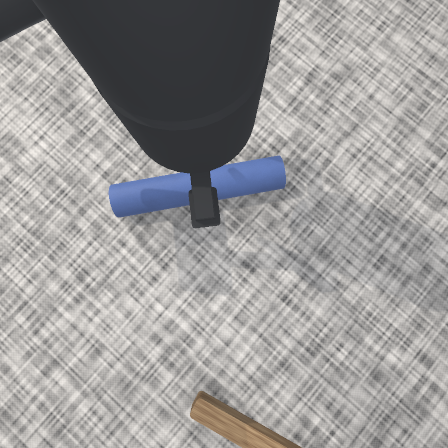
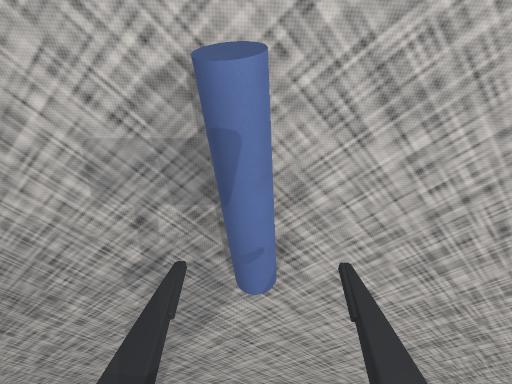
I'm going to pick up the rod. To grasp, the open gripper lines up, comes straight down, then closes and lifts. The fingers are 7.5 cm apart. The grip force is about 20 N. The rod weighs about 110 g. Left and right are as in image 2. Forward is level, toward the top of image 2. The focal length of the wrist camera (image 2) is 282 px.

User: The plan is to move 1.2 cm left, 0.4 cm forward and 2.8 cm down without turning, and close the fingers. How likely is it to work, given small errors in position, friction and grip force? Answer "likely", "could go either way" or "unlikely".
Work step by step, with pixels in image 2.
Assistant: Open fingertips: (174, 217) and (308, 218)
Their height above the table: 2.9 cm
Way in: clear.
The fingers overlap it by 0.2 cm from their tips.
They meet a corner or a slope.
That's too steep for friction to hold.
Answer: unlikely
